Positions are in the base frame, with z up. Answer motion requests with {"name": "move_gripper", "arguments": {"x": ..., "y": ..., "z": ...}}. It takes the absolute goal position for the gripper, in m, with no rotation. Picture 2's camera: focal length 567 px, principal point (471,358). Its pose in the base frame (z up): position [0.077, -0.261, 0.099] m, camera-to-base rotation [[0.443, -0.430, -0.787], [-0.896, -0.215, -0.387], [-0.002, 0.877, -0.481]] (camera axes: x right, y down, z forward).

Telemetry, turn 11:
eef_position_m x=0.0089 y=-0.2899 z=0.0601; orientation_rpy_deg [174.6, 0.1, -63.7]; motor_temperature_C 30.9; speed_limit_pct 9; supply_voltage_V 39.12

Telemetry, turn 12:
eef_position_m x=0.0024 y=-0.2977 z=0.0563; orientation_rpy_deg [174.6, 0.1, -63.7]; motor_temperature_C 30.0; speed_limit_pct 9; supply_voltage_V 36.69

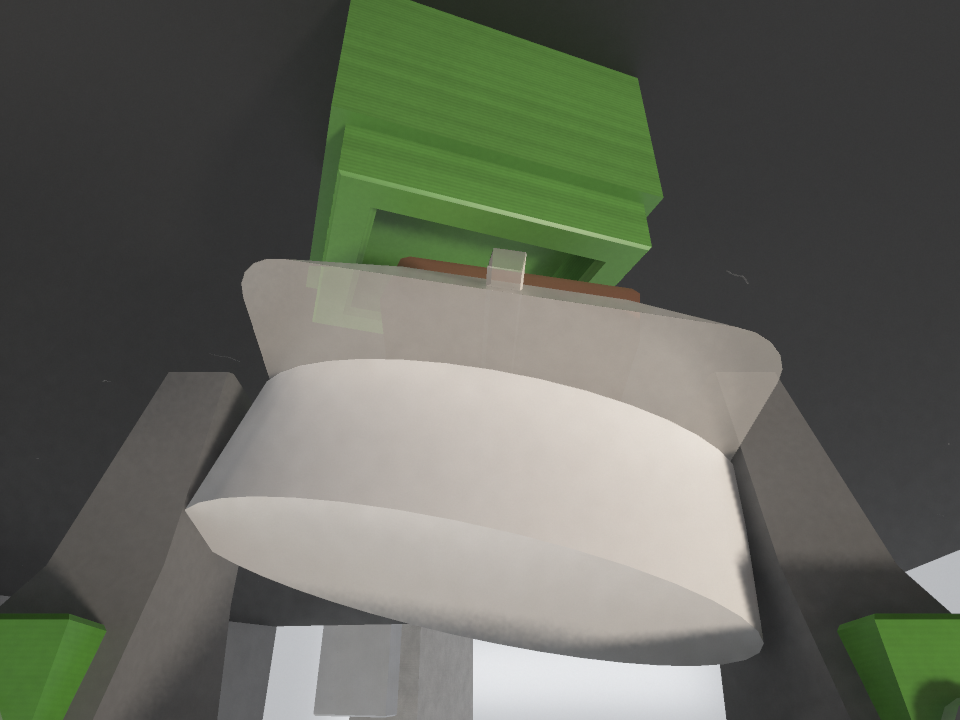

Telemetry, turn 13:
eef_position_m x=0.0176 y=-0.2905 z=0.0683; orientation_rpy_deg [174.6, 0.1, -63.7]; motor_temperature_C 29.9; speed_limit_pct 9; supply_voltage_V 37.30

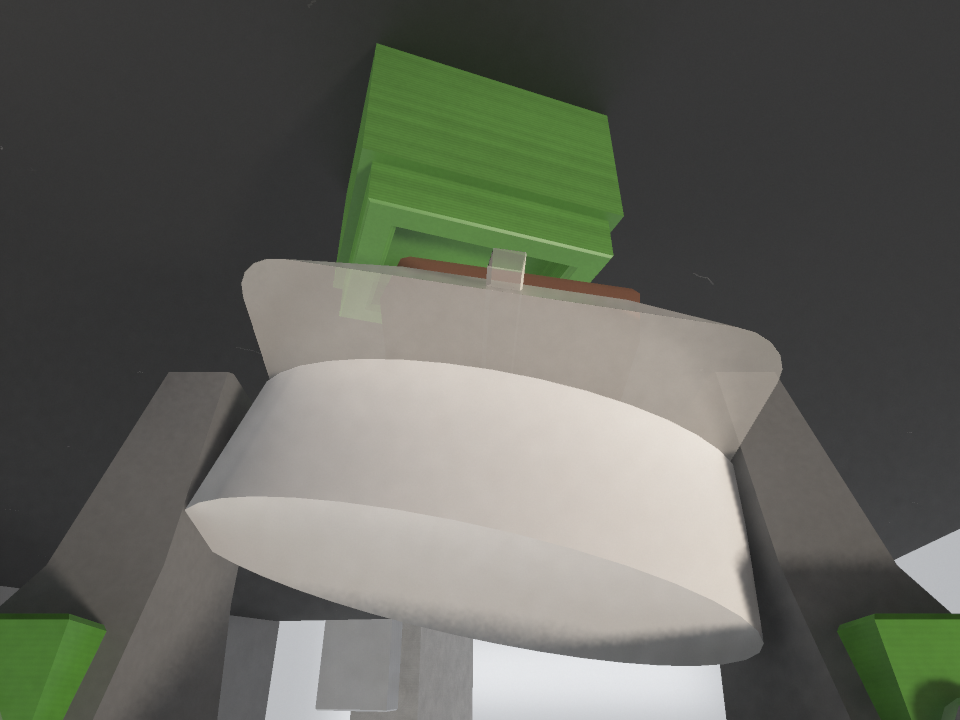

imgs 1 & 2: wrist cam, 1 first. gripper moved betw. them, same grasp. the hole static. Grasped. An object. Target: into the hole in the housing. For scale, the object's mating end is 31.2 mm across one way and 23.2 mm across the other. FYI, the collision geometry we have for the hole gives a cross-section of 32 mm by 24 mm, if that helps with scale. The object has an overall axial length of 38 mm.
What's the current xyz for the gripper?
x=0.0176 y=-0.2905 z=0.0683

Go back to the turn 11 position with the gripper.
{"name": "move_gripper", "arguments": {"x": 0.0089, "y": -0.2899, "z": 0.0601}}

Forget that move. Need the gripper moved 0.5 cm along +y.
{"name": "move_gripper", "arguments": {"x": 0.0176, "y": -0.2855, "z": 0.0683}}
